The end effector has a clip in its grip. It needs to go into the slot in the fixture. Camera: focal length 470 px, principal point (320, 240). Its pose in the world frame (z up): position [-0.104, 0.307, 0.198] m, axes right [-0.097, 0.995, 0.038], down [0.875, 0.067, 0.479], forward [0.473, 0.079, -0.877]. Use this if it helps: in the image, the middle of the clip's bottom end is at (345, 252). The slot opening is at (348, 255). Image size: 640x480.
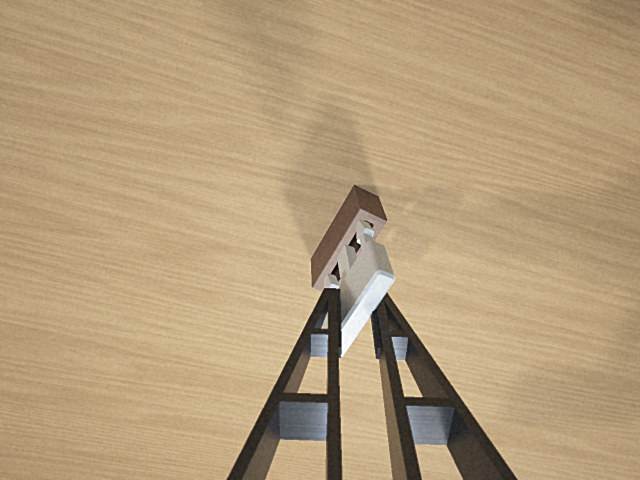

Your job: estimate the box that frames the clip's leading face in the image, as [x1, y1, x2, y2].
[323, 219, 369, 282]

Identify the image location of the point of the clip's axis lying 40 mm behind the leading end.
(357, 316)

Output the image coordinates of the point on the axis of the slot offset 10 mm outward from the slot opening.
(350, 267)

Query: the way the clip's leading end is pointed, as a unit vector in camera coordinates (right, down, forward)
[-0.05, -0.51, 0.86]

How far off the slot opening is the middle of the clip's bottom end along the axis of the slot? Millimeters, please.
9 mm

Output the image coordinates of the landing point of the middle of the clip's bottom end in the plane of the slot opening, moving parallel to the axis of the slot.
(343, 241)

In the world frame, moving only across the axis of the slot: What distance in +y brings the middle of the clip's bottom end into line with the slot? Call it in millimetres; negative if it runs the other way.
+3

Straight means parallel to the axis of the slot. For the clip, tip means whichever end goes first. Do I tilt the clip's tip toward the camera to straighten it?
No.

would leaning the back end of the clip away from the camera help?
no

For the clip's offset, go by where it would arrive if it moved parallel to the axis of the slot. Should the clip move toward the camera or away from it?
away

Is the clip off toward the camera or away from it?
toward

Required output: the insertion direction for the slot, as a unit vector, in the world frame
[0.00, 0.00, -1.00]

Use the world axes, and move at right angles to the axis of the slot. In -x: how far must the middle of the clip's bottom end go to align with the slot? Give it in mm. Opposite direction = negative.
-7

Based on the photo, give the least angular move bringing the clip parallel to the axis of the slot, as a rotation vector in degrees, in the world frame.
[1, -2, 0]

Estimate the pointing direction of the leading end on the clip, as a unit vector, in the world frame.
[-0.03, -0.02, -1.00]

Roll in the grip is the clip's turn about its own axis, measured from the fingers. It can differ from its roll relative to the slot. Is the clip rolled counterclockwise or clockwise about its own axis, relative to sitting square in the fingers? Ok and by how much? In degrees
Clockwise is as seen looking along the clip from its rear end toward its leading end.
clockwise, 25.0 degrees
